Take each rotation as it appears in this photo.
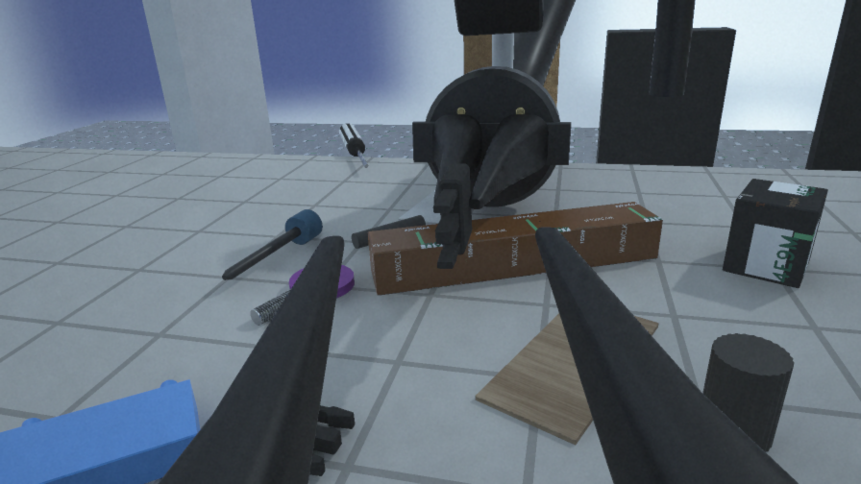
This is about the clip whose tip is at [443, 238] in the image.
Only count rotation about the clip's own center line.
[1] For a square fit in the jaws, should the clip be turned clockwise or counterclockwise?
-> Clockwise
